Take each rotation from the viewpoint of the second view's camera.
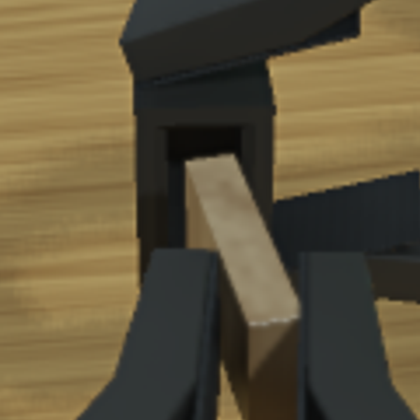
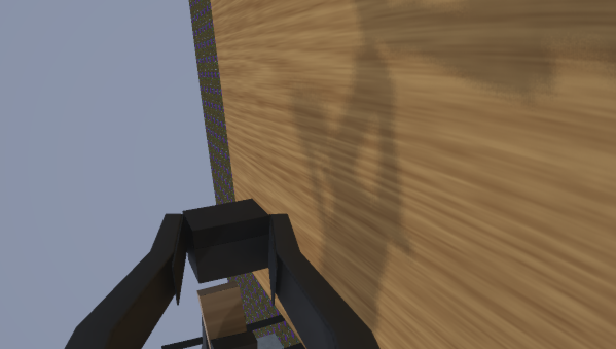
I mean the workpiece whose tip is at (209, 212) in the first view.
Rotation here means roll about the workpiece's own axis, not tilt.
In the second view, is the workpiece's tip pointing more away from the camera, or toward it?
toward
